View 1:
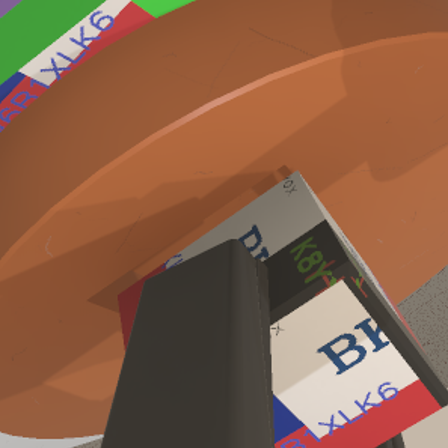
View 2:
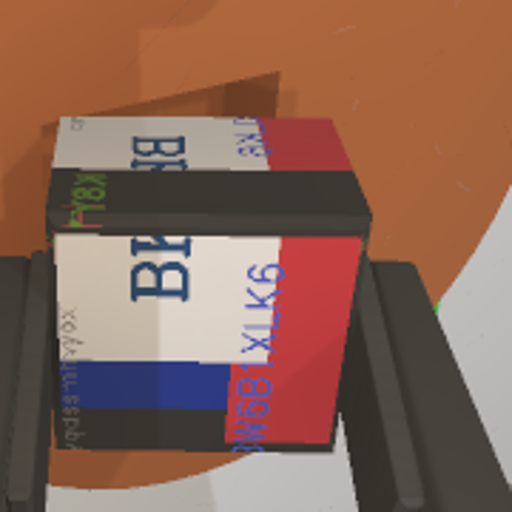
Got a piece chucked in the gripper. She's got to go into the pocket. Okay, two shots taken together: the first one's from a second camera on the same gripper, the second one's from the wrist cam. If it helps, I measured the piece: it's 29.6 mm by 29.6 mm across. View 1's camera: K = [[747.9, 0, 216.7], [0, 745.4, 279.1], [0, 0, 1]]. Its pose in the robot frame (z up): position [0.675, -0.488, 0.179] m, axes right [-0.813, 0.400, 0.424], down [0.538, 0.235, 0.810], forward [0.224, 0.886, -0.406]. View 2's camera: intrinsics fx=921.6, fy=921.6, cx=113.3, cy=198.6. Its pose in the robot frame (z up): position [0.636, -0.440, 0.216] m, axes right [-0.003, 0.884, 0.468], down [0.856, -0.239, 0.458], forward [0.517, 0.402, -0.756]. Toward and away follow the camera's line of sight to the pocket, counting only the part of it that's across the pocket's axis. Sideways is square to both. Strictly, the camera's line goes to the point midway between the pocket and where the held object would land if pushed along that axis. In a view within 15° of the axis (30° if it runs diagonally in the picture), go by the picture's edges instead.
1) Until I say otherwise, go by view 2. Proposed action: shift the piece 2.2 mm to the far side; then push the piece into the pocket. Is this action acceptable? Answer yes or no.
No. Swing the piece's back end 21° toward the top of the picture and 20° to the far side, pivoting on its leading end. Then make that move, and slide it straight in.
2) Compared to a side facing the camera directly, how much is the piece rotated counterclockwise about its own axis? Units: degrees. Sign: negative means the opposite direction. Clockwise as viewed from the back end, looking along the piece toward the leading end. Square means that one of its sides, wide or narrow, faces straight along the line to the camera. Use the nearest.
-7
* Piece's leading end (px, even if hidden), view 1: (261, 295)
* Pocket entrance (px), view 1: (229, 266)
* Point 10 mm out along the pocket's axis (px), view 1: (259, 321)
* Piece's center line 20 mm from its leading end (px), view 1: (299, 392)
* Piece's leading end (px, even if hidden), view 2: (189, 227)
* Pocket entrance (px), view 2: (163, 214)
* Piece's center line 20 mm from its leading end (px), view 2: (199, 333)
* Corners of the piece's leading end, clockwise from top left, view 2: (69, 120), (320, 122), (295, 321), (75, 319)
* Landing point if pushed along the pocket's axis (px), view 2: (159, 199)
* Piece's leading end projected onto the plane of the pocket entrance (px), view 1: (240, 256)
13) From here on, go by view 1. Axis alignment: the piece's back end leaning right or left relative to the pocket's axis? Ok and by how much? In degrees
Left, 5°
